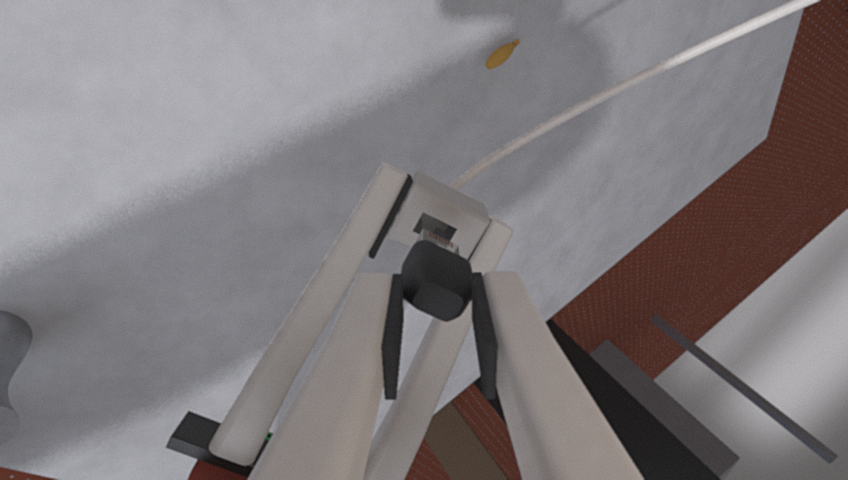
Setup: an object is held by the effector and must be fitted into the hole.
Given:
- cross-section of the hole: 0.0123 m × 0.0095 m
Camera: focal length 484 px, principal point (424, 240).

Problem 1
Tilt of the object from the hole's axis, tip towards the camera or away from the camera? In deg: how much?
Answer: 0°
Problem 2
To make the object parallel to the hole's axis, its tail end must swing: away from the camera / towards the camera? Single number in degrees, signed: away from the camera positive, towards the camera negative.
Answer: 0
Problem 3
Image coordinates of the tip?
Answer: (435, 245)
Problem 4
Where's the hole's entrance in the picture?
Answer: (434, 230)
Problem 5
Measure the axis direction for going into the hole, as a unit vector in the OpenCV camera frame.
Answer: [0.01, -0.38, 0.93]
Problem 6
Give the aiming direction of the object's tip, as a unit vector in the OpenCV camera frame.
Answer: [0.01, -0.38, 0.93]
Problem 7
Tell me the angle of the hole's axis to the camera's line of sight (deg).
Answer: 21°
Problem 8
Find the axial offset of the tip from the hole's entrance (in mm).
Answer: 12 mm
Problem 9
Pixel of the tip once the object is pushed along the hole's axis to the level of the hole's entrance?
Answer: (435, 230)
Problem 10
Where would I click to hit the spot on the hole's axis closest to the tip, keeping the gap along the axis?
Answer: (435, 245)
